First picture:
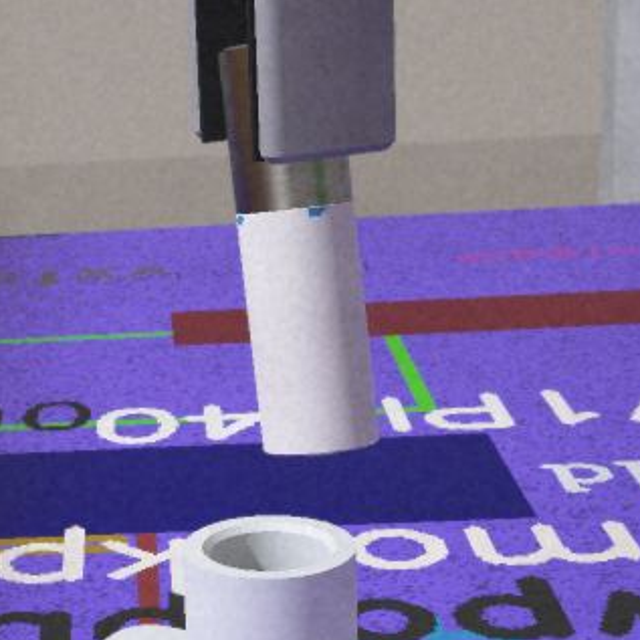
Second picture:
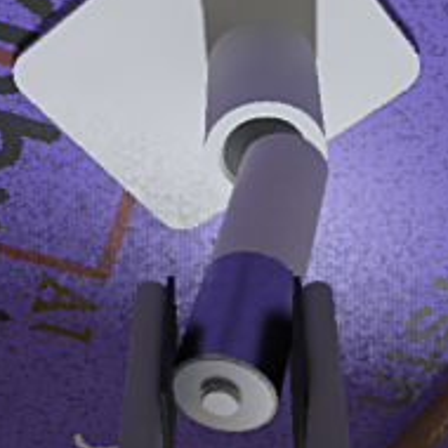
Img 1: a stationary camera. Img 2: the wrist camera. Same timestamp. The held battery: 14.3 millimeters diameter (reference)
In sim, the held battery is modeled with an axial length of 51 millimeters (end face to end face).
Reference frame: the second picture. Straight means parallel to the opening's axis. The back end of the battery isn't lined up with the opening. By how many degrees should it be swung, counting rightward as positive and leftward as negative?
+11.3°
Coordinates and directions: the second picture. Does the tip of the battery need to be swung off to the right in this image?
No.
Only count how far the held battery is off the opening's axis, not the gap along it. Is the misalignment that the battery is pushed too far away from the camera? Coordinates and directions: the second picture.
No
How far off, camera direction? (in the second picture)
6 mm too close to the camera.
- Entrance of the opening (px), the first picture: (269, 545)
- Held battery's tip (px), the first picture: (321, 446)
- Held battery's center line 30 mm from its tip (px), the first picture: (294, 206)
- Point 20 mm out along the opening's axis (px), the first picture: (265, 395)
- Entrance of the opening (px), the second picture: (265, 155)
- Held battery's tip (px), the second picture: (285, 169)
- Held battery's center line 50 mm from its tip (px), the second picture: (222, 396)
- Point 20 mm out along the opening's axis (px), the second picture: (268, 225)
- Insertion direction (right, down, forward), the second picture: [0.00, -0.66, 0.75]
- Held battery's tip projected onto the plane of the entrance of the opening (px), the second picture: (282, 125)
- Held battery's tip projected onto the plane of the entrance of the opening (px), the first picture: (323, 545)
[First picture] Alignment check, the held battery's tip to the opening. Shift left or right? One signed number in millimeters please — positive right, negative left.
-7
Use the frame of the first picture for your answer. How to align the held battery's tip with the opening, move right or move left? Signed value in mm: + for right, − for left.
-7
